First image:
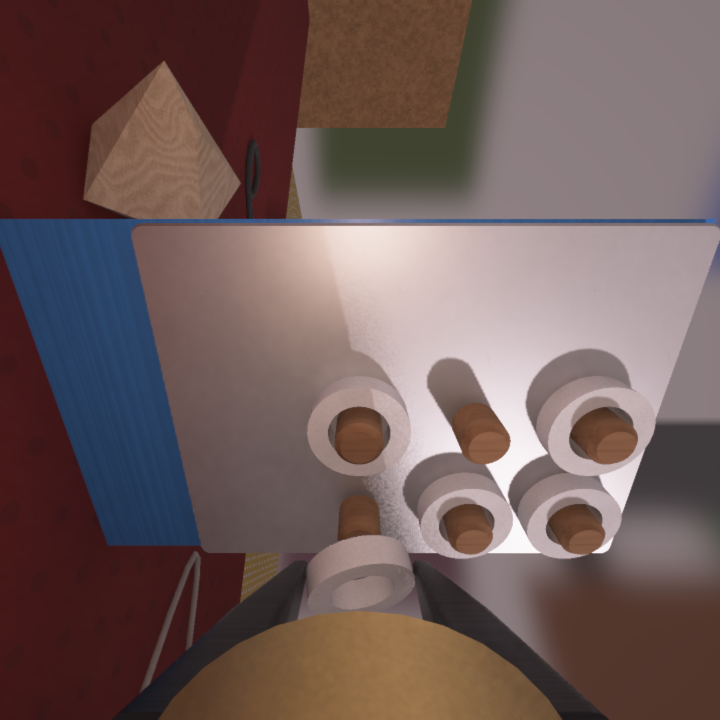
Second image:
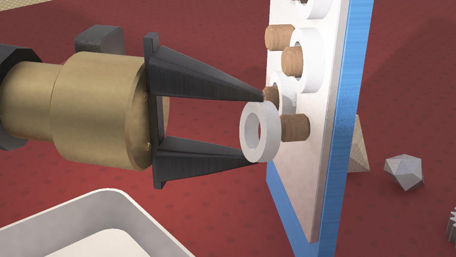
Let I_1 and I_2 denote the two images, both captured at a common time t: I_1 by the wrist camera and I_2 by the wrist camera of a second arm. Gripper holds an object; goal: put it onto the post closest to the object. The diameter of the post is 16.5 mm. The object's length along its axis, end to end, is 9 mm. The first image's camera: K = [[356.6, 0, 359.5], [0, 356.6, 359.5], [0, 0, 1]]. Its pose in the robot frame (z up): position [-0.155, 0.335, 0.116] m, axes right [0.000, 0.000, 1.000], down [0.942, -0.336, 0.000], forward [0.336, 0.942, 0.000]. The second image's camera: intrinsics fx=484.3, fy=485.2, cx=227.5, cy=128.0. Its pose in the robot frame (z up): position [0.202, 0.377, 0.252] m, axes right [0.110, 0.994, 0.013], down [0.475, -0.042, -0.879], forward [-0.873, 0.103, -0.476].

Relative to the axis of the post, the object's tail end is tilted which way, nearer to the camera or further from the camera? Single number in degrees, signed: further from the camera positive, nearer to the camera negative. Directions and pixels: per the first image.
12
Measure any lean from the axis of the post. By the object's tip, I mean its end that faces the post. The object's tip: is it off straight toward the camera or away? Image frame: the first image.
Toward, by 12°.
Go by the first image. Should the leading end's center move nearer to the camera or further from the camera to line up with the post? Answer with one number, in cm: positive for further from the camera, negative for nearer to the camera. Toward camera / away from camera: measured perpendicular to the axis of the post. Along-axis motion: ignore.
-0.14
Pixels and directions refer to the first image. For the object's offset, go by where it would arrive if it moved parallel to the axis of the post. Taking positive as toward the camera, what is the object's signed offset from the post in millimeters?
-1.4 mm
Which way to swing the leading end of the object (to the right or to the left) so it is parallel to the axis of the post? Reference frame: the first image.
right
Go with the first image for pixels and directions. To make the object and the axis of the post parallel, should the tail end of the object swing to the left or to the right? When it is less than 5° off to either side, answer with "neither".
left
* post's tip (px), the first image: [359, 542]
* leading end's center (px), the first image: [357, 564]
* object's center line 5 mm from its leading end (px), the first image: [360, 579]
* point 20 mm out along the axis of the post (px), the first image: [359, 595]
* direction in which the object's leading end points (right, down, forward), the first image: [-0.18, -0.55, 0.82]
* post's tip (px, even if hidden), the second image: [278, 128]
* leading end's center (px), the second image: [266, 131]
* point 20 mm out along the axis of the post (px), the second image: [245, 130]
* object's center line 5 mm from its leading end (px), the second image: [258, 131]
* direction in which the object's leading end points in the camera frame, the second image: [0.92, 0.00, 0.40]
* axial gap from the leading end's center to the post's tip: 0.78 cm
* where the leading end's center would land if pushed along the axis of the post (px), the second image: [279, 130]
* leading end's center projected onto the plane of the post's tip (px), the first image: [357, 545]
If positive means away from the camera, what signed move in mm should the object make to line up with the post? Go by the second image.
+0.9 mm
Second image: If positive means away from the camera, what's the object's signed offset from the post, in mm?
-0.9 mm
